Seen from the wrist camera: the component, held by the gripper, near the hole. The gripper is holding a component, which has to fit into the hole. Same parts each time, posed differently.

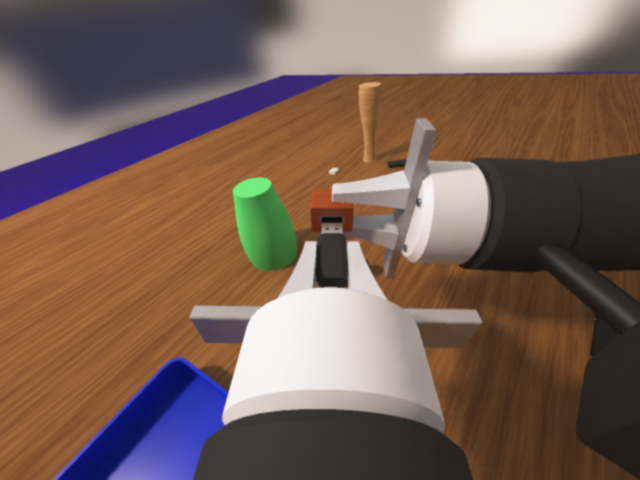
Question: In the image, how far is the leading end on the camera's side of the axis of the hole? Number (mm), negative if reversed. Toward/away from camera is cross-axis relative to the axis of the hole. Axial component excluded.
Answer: 0
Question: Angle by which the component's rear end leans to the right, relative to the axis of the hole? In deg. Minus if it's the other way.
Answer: 0
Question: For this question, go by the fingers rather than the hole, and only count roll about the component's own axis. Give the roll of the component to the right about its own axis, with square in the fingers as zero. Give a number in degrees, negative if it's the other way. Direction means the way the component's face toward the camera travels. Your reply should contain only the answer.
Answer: 0
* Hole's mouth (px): (332, 220)
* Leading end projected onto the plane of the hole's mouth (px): (332, 220)

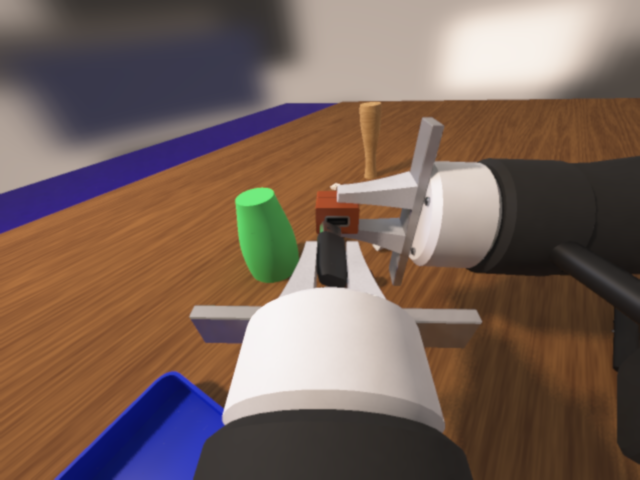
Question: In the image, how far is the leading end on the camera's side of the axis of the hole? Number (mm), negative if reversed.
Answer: -3
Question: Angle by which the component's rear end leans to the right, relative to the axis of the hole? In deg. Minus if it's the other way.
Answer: 2
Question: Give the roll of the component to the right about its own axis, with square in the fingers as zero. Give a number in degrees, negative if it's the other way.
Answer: 28
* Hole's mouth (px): (337, 221)
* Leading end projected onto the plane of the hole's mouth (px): (330, 225)

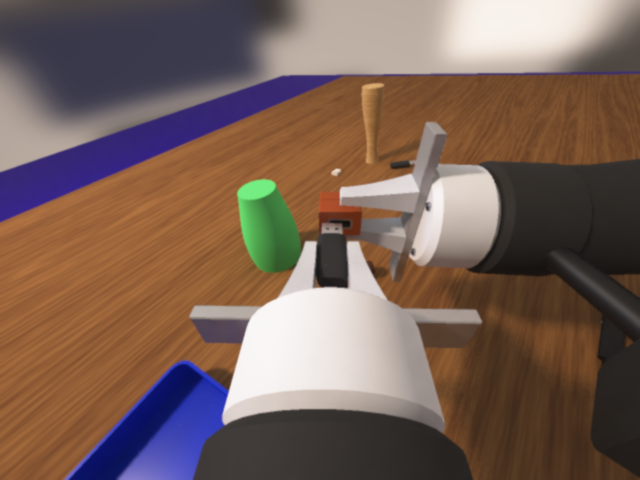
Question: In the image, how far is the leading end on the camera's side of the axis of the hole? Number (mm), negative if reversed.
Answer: 2
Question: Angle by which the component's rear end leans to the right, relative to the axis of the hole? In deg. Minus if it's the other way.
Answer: 0
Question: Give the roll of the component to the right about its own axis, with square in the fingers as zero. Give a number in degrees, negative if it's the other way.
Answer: 2
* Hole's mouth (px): (339, 224)
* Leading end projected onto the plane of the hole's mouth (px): (331, 222)

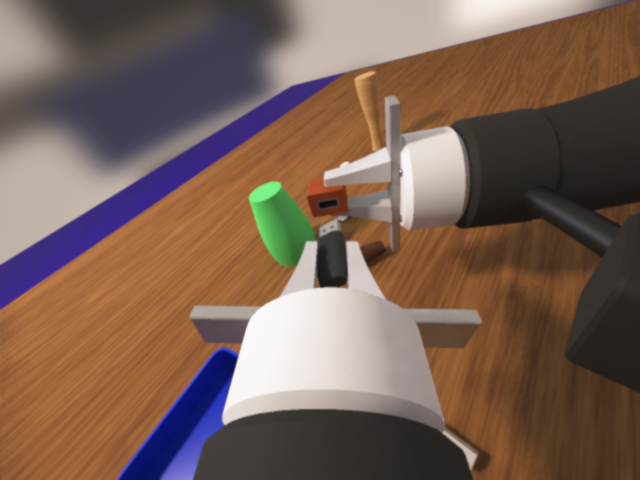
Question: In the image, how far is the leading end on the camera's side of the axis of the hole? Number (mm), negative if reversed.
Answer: 2
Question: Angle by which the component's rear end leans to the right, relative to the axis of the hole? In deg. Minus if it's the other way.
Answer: 3
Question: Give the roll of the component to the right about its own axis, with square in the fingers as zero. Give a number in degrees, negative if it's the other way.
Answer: -32
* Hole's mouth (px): (328, 204)
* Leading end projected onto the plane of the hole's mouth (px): (330, 201)
